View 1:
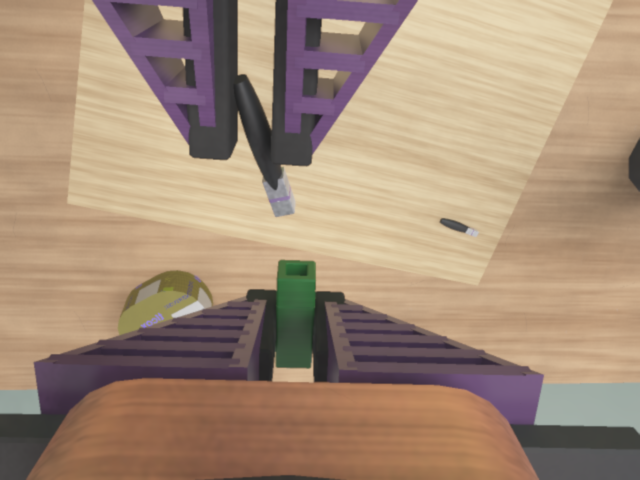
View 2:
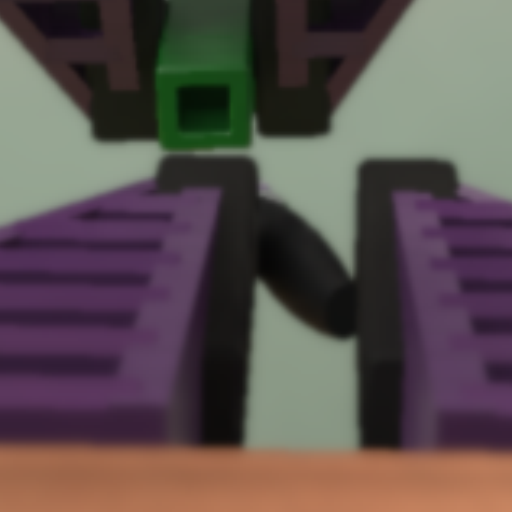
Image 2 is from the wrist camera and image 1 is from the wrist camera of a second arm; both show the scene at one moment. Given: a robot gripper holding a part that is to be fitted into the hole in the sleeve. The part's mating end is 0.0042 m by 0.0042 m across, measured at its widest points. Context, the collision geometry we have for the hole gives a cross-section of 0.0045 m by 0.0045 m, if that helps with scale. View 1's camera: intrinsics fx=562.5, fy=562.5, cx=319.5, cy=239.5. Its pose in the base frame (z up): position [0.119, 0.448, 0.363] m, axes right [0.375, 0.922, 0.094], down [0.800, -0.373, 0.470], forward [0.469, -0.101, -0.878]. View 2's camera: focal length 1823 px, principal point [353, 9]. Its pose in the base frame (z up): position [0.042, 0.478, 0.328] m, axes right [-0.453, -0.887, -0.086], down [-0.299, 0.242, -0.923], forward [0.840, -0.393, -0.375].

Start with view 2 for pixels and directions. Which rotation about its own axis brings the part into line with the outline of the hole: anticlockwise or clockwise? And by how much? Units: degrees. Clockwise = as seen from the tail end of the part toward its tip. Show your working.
Across its tip, its midline runs from [207, 203] to [258, 198]
Matched to the hole, that would run from [207, 204] to [258, 197]
So it's rolled about 2° clockwise
Final answer: 2° anticlockwise
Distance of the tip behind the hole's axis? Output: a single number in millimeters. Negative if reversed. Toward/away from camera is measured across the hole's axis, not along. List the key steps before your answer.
View 2: tip at [232, 201], hole at [204, 110]
View 1: tip at [285, 209], hole at [296, 269]
Let g be the gap along the axis, d the offset away from view 2's camera, and s the offset to the right in view 2
s ≈ 3.0 mm
In view 2 it looks 7.1 mm out along the axis: 0.4 g + 0.91 d - 0.02 s = 7.1
In view 1 it looks 12.0 mm out along the axis: 0.85 g + 0.53 d + 0.06 s = 12.0
Solving: g = 12.4 mm, d = 2.4 mm
Final answer: 2.4
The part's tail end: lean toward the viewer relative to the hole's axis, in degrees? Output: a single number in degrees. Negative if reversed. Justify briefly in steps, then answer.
Tip at [232, 201]
20 mm back along its center line: [305, 274]
If it were straight, that would be at [225, 327]
The difference has a component of 50.6 px toward the viewer
At about 12.43 px/mm, that's 50.6 / 12.43 = 4.1 mm
Its tail end leans asin(4.1 / 20) = 12° that way, so its tip points away from the viewer
Final answer: 12
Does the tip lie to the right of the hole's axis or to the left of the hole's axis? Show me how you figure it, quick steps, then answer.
Tip at [232, 201], hole at [204, 110]
Gap along the axis ≈ 12.5 mm
Pushed straight in, it lands at [236, 136]
Its miss has a component of 34.3 px to the right
Scale that way ≈ 11.53 px/mm
Offset = 34.3 / 11.53 = 3.0 mm
Final answer: right
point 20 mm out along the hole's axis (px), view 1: [299, 181]
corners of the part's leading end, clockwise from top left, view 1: [276, 205], [295, 201], [295, 214], [274, 217]
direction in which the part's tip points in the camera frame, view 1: [0.23, 0.75, 0.62]
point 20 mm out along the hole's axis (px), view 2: [193, 215]
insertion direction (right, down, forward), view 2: [-0.04, -0.35, 0.94]
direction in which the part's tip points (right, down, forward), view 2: [-0.32, -0.16, 0.93]
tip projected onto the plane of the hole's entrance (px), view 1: [284, 262]
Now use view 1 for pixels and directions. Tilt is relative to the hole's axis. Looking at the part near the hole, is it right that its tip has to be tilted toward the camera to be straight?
Yes
